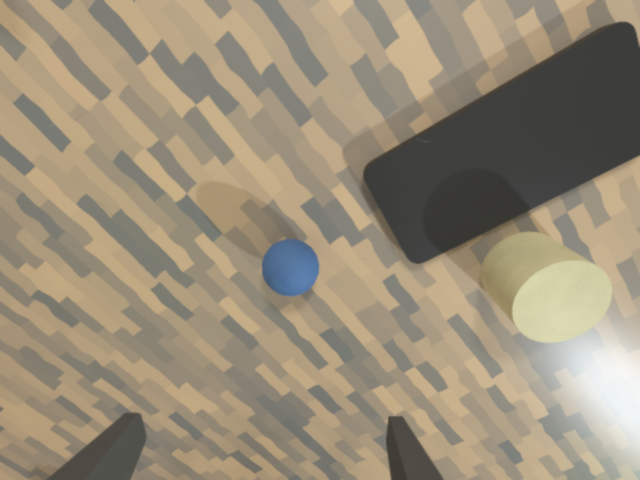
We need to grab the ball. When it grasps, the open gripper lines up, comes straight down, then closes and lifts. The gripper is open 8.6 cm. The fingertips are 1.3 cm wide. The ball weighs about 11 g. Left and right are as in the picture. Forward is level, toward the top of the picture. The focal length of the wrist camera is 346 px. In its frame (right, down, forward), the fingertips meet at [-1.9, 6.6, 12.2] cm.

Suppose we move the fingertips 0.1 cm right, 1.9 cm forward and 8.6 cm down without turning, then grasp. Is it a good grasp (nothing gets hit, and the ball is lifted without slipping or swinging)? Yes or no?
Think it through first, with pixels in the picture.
Open fingertips: [213, 266] and [366, 268]
Their height above the table: 1.9 cm
Way in: clear.
The fingers overlap it by 1.4 cm from their tips.
Width at the pads: 3.1 cm
Once gripped, the pads press on it about 10° from head-on.
Weight: about 11 g
Center of mass: [290, 267], 0.1 cm horizontally from the middle of where it's gripped
The pads can hold that.
Answer: Yes
